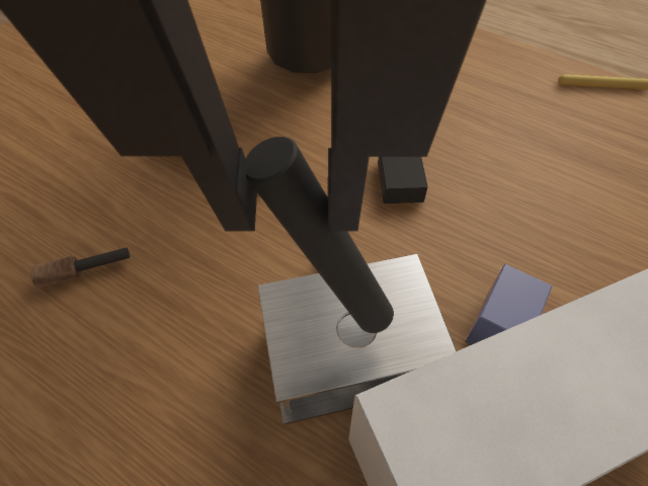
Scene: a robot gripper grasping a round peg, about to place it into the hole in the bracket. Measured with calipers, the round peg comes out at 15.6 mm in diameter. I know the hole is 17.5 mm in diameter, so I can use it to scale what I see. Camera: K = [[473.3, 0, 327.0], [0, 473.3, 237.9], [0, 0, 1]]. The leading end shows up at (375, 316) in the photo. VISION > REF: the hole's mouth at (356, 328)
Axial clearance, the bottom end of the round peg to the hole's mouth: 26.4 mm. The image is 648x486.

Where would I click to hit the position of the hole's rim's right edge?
(375, 331)
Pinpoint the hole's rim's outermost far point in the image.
(359, 311)
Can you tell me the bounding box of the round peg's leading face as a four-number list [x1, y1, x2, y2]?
[359, 300, 392, 332]
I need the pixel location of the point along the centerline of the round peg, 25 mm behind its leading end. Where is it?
(356, 287)
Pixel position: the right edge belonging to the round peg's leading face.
(392, 316)
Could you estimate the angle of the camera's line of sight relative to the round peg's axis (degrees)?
30.0°
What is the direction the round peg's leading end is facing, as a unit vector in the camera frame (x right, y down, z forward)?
[0.36, 0.55, 0.76]
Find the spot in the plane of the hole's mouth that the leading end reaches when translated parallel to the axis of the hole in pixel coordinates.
(371, 341)
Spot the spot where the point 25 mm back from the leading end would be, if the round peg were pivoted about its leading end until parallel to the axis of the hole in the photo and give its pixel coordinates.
(381, 286)
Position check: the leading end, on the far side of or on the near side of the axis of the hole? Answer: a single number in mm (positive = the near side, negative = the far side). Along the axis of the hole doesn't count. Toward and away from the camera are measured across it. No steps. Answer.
5
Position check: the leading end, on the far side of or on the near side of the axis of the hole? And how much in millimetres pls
Near side, 5 mm
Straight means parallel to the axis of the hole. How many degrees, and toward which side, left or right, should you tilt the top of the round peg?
20.8 degrees, right
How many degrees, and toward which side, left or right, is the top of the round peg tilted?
20.8 degrees, left
